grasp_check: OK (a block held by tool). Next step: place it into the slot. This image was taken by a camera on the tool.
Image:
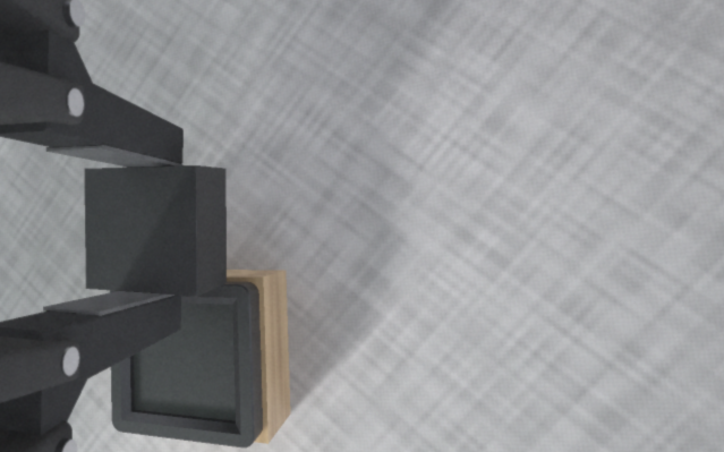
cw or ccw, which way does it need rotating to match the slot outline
ccw
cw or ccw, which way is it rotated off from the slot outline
cw
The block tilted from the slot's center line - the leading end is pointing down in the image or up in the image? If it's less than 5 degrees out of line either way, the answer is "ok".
ok
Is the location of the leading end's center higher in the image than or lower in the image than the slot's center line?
Higher
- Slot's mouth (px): (177, 361)
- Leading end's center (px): (174, 224)
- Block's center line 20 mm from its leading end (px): (140, 229)
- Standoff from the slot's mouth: 1 mm
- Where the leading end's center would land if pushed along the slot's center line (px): (175, 224)
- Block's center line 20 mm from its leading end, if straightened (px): (140, 224)
